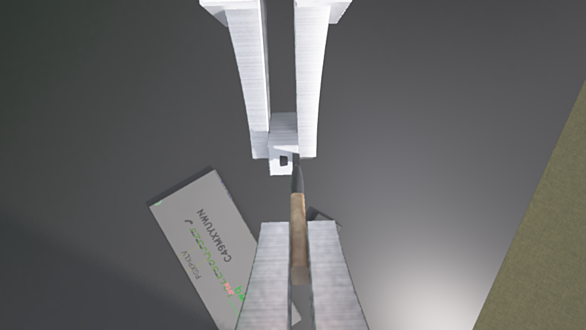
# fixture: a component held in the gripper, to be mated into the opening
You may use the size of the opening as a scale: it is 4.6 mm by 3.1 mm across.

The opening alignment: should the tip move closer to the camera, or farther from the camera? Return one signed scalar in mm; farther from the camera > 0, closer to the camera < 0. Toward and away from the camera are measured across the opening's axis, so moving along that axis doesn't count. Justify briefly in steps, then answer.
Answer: Tip at (296, 157), opening at (283, 161)
Gap along the axis ≈ 0.2 mm
Pushed straight in, it lands at (296, 157)
Its miss has a component of 3.7 px closer to the camera
Scale that way ≈ 2.44 px/mm
Offset = 3.7 / 2.44 = 1.5 mm
Answer: 1.5
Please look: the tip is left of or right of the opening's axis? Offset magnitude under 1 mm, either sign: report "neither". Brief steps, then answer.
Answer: Tip at (296, 157), opening at (283, 161)
Gap along the axis ≈ 0.2 mm
Pushed straight in, it lands at (296, 157)
Its miss has a component of 12.5 px right
Scale that way ≈ 2.83 px/mm
Offset = 12.5 / 2.83 = 4.4 mm
Answer: right
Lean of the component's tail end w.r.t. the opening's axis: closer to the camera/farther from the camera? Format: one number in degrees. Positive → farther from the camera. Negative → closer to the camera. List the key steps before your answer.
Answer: Tip at (296, 157)
50 mm back along its center line: (299, 272)
If it were straight, that would be at (299, 274)
The difference has a component of 2.5 px closer to the camera
At about 3.11 px/mm, that's 2.5 / 3.11 = 0.8 mm
Its tail end leans asin(0.8 / 50) = 1° that way, so its tip points farther from the camera
Answer: -1
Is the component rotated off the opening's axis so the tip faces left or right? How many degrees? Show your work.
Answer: Tip at (296, 157)
50 mm back along its center line: (299, 272)
If it were straight, that would be at (299, 274)
The difference has a component of 0.1 px right
At about 4.65 px/mm, that's 0.1 / 4.65 = 0.0 mm
Its tail end leans asin(0.0 / 50) = 0° that way
Answer: 0 deg
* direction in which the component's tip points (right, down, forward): [-0.02, -0.51, 0.86]
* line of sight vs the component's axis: 29 deg
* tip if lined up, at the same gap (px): (283, 161)
